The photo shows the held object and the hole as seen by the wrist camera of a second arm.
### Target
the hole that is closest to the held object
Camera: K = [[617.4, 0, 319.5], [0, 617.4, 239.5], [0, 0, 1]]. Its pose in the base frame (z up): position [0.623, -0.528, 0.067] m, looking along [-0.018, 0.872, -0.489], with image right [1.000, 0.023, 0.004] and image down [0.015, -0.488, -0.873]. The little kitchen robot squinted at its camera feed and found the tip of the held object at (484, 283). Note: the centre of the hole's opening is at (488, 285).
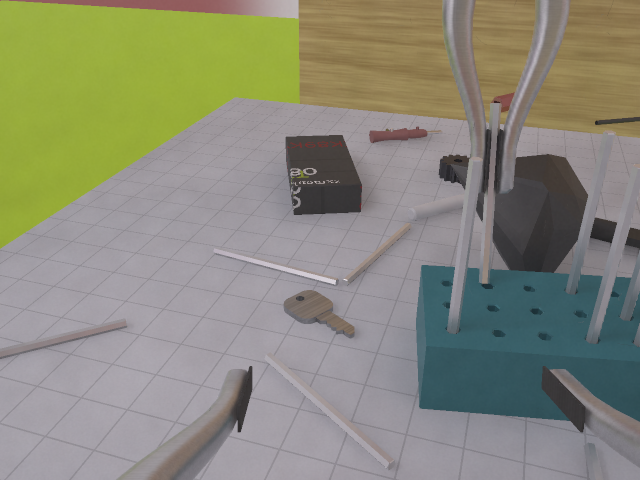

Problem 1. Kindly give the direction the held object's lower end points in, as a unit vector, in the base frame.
[-0.01, -0.35, -0.94]

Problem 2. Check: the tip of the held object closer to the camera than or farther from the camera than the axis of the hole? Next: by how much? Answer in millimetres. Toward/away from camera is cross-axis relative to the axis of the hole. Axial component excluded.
0 mm

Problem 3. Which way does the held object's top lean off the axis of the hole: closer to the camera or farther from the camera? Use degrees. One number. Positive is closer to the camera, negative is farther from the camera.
-20

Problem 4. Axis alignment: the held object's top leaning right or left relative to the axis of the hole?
Left

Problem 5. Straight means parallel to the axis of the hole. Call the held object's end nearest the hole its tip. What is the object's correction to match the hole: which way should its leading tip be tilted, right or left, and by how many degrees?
Left, 5 degrees

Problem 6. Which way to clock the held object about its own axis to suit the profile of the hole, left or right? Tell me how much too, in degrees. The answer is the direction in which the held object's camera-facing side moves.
Can't tell exactly from this view: somewhere between 4° left and 38° right. I'd look again from closer, or from another side.

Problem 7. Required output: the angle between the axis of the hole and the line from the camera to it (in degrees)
58°

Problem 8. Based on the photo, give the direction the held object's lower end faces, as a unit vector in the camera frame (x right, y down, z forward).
[-0.02, 0.99, 0.15]

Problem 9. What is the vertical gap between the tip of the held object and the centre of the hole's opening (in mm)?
1 mm

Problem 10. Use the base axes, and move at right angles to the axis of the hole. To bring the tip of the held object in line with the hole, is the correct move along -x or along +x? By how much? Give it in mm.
+x, 2 mm

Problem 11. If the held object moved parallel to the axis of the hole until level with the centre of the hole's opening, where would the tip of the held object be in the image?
(483, 284)

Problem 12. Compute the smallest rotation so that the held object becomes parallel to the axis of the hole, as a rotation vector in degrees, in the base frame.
[20, -1, 0]

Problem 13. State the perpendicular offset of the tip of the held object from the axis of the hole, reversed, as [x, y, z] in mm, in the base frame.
[1.5, -0.6, 0.0]

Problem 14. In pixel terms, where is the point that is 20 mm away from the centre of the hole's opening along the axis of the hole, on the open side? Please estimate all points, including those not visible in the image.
(495, 241)

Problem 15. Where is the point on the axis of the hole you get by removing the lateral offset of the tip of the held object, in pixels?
(488, 284)
